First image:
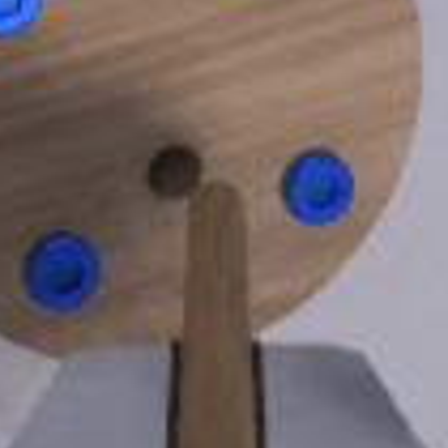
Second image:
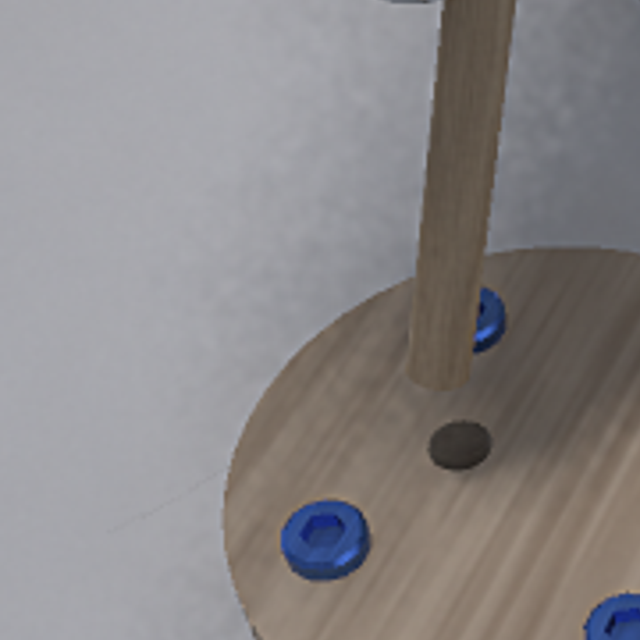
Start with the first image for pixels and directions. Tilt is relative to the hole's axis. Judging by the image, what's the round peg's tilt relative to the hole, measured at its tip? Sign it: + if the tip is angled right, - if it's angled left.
19.1°
